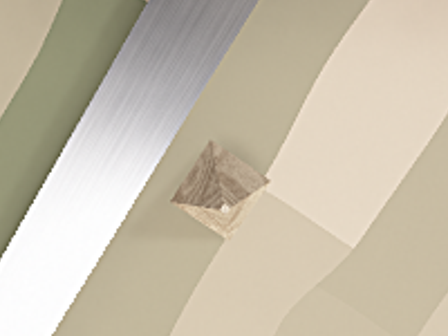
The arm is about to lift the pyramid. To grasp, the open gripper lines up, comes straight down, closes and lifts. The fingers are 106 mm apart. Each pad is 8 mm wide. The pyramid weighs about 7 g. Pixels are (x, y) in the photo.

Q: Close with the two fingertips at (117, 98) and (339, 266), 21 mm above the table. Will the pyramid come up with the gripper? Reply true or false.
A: true
